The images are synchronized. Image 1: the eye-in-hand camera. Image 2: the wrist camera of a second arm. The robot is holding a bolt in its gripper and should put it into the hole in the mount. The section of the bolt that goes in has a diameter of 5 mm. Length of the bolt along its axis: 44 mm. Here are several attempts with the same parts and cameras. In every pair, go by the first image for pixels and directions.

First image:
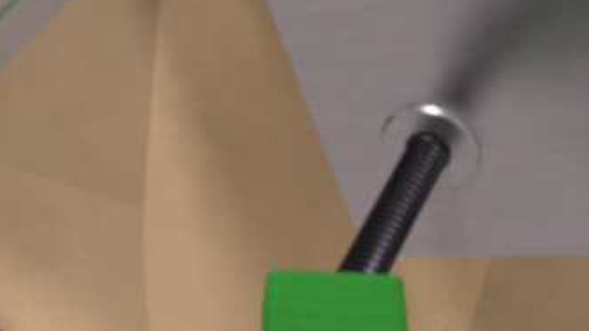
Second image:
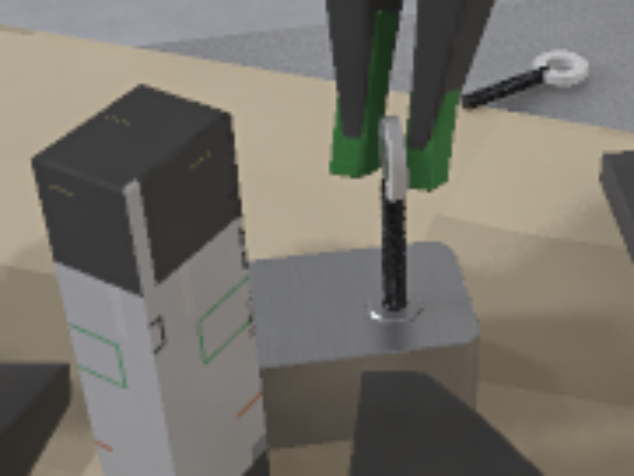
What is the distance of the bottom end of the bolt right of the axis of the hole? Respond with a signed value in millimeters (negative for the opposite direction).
0
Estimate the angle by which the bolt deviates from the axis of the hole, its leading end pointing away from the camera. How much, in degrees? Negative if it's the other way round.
0
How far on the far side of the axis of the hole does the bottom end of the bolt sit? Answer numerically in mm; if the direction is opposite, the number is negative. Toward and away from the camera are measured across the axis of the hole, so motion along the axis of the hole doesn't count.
0
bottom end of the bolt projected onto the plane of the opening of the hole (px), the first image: [427, 152]
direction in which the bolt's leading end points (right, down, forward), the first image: [0.41, -0.72, 0.56]
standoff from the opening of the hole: 0 mm

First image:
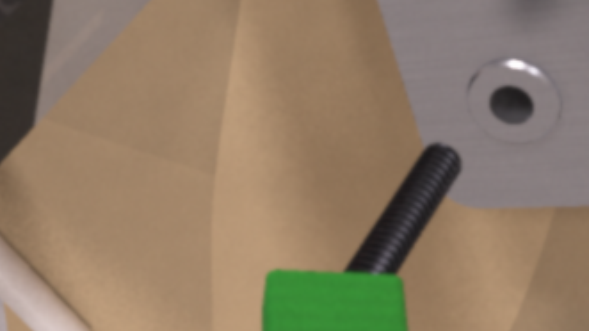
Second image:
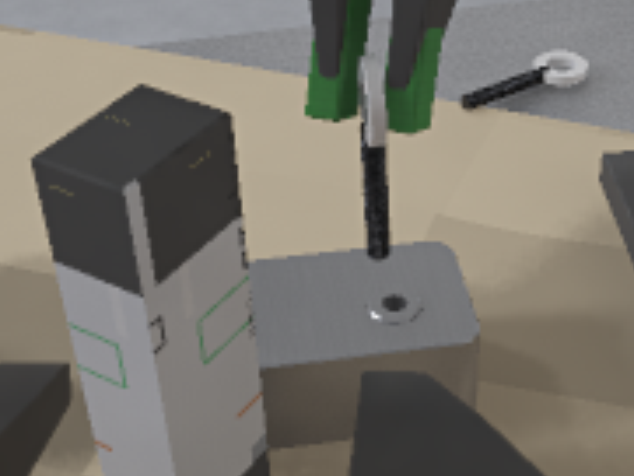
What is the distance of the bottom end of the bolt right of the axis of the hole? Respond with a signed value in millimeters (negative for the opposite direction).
-4
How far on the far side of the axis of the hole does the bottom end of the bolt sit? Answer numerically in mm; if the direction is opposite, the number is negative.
-1
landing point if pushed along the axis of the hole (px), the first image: [485, 82]
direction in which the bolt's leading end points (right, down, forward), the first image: [0.46, -0.70, 0.55]
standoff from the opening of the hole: 16 mm

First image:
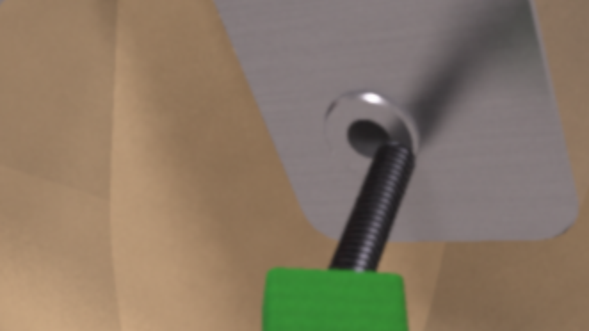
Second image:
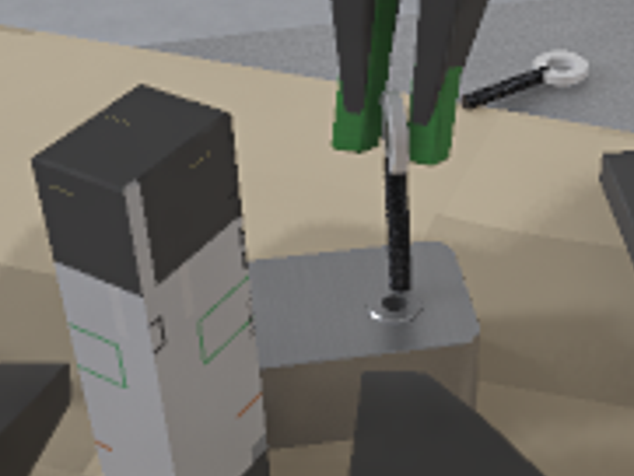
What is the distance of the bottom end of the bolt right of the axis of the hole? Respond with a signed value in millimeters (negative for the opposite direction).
4
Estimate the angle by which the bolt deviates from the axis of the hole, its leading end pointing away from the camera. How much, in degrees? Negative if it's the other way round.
5
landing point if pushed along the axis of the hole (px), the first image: [399, 151]
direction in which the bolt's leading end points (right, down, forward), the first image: [0.30, -0.72, 0.62]
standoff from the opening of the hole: 1 mm

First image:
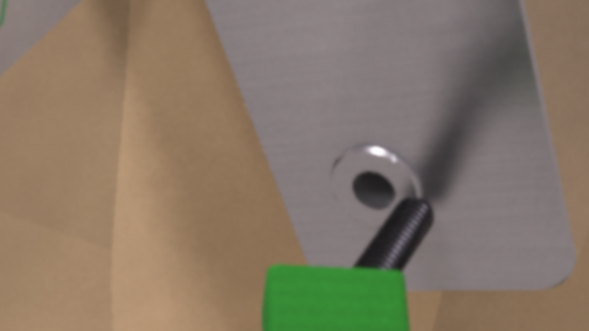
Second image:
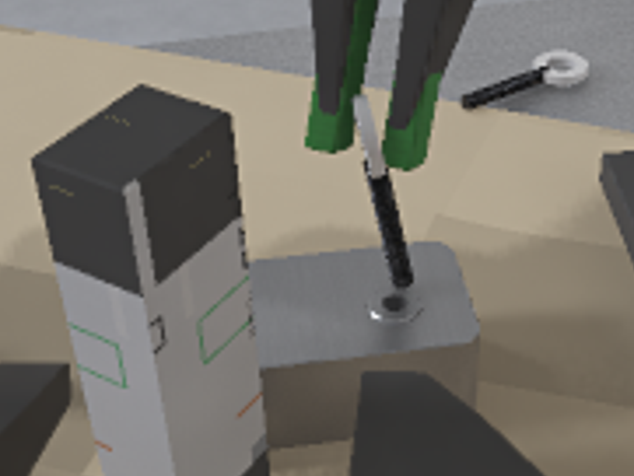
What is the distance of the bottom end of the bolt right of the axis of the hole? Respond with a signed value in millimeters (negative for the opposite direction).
6
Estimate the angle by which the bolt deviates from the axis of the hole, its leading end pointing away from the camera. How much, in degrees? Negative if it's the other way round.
10
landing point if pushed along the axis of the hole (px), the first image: [418, 208]
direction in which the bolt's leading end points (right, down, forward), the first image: [0.39, -0.55, 0.73]
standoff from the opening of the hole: 1 mm

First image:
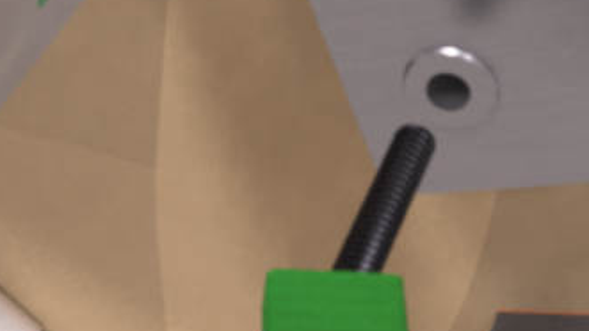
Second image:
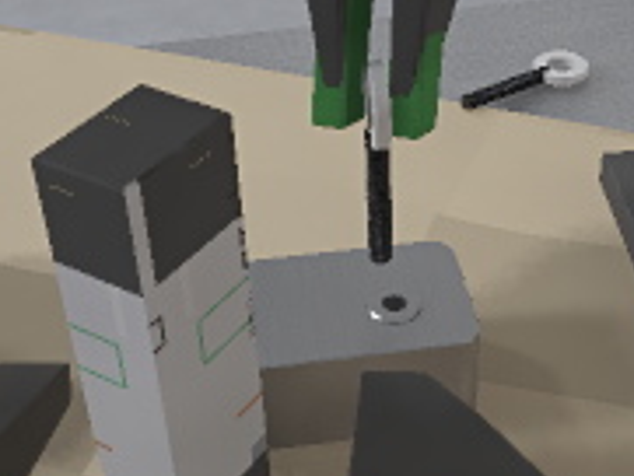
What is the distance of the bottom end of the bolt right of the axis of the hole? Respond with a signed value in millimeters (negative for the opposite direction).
-1
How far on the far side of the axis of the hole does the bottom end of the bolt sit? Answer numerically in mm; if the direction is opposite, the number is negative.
-2
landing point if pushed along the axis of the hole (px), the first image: [444, 73]
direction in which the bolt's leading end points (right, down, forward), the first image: [0.36, -0.76, 0.54]
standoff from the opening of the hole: 12 mm
